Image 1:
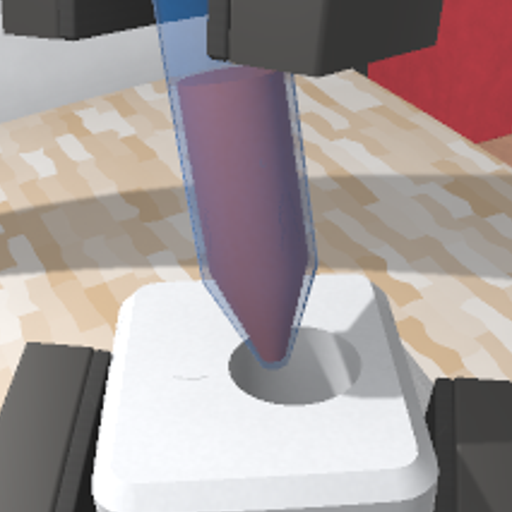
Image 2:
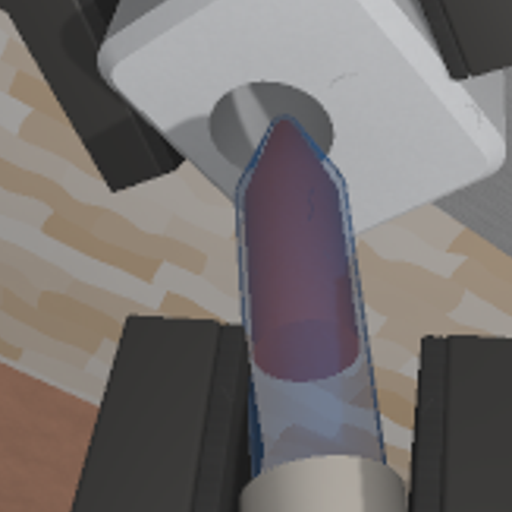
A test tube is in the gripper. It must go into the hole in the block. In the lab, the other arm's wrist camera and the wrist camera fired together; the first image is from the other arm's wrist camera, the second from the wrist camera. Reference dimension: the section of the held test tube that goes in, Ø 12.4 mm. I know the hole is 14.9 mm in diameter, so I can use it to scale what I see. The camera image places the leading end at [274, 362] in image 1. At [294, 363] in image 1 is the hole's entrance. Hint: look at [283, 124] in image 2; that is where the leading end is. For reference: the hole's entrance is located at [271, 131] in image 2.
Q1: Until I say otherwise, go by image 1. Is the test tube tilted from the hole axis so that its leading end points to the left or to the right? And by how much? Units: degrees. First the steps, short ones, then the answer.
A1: Leading end at [274, 362]
30 mm back along its center line: [232, 95]
If it were straight, that would be at [268, 104]
The difference has a component of 36.7 px to the left
At about 10.46 px/mm, that's 36.7 / 10.46 = 3.5 mm
Its back end leans asin(3.5 / 30) = 7° that way, so its leading end points to the right
=> Right, 7°

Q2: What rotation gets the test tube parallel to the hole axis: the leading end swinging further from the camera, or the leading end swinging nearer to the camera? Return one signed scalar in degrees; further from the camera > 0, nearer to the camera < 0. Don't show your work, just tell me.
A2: 9
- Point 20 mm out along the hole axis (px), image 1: [293, 201]
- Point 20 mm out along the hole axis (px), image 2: [247, 255]
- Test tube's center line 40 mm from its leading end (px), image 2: [314, 420]
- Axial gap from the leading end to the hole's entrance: 0.5 mm
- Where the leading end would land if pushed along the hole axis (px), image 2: [284, 121]
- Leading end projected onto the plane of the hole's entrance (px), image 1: [274, 366]

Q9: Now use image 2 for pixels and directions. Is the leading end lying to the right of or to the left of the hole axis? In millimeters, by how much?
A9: Right, 1.3 mm
